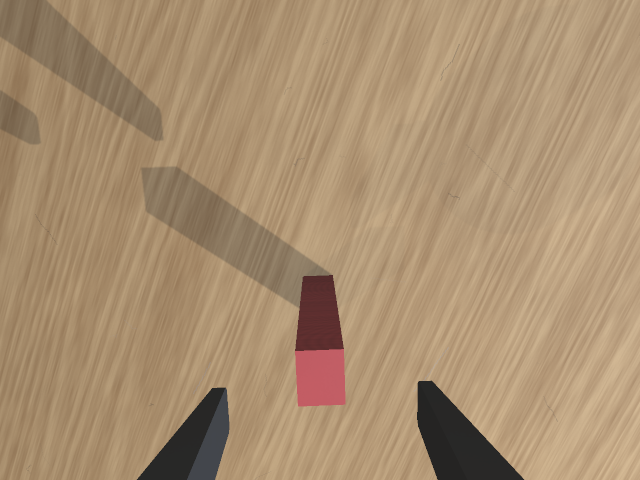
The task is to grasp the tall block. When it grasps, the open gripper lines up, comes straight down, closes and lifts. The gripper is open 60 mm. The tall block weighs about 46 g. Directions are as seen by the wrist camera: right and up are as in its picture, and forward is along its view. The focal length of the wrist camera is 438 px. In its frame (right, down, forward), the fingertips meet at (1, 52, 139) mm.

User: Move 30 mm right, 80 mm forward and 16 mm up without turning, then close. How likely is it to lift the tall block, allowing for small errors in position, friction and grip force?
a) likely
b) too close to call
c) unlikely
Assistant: c

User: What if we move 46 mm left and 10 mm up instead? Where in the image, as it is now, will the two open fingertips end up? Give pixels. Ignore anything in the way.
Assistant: (83, 375) and (272, 369)

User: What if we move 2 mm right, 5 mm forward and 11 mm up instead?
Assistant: (238, 367) and (421, 361)
